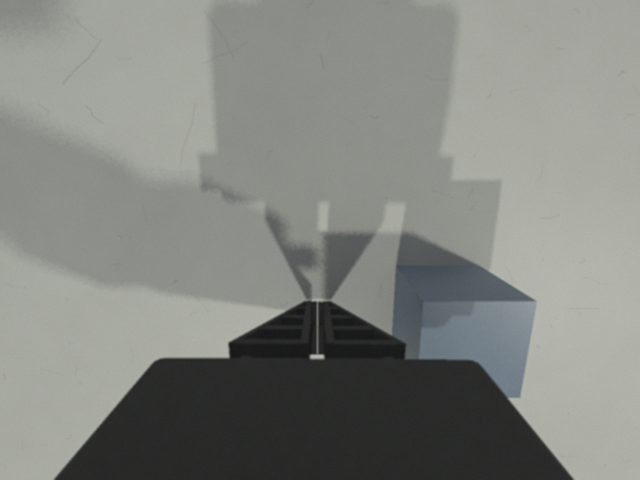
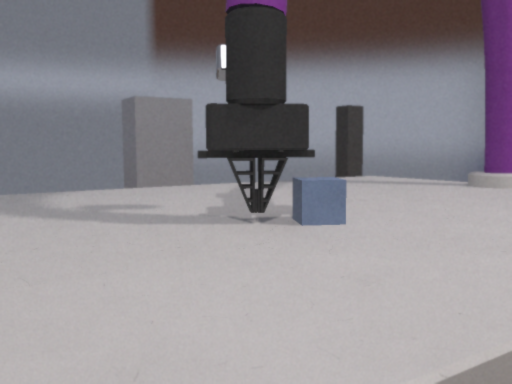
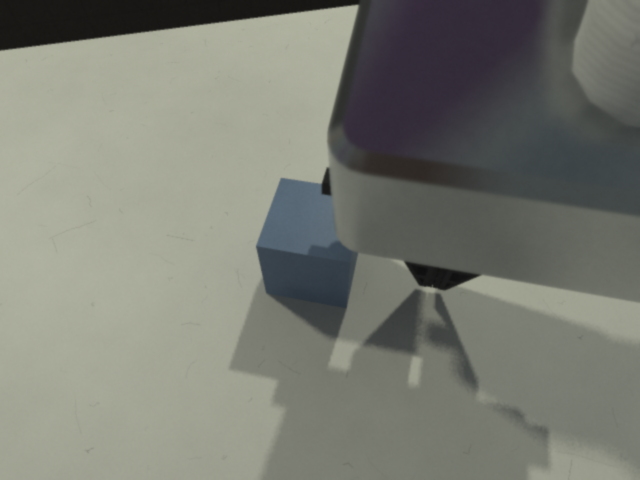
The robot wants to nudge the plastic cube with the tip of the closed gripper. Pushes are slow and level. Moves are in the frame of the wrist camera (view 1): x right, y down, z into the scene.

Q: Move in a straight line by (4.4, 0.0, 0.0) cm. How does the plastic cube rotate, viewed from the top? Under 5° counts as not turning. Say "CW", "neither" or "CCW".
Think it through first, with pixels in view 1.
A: The push goes from (317, 315) to (426, 314).
In view 1, it goes mostly right.
The center of mass is at (450, 324). Projected to the push's height, it's at (442, 314).
The push's line passes through the center of mass.
Pushing right, through the center of mass, slides it with almost no turn.
Answer: neither

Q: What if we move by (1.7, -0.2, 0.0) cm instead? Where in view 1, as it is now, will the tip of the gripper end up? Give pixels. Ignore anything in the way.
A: (358, 309)
